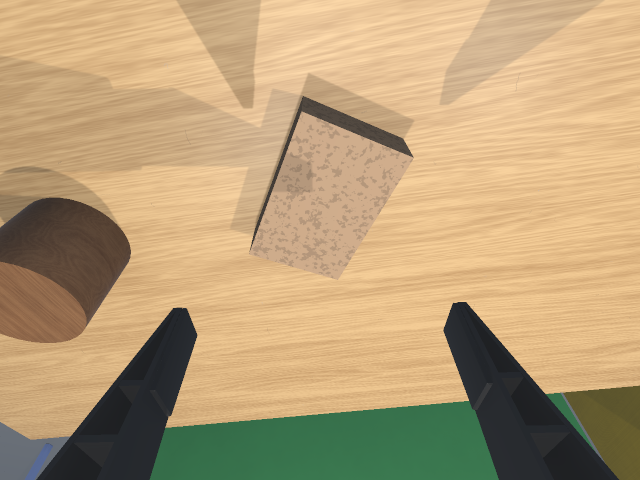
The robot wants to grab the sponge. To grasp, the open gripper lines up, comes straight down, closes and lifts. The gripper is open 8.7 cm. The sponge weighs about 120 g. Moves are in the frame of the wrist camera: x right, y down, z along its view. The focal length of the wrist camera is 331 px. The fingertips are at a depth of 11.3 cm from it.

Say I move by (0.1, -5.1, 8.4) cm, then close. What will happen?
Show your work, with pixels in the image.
Open fingertips: (249, 201) and (395, 198)
Their height above the table: 1.5 cm
Way in: clear.
The fingers overlap it by 1.2 cm from their tips.
Width at the pads: 7.2 cm
Once gripped, the pads press on it about 20° from head-on.
Weight: about 120 g
Center of mass: (322, 198), 0.1 cm horizontally from the middle of where it's gripped
The pads can hold that.
Answer: It's held firmly, and lifts cleanly.

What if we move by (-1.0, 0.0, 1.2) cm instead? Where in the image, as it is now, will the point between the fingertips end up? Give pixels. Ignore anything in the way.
(294, 311)

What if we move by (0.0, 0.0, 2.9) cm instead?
(320, 302)
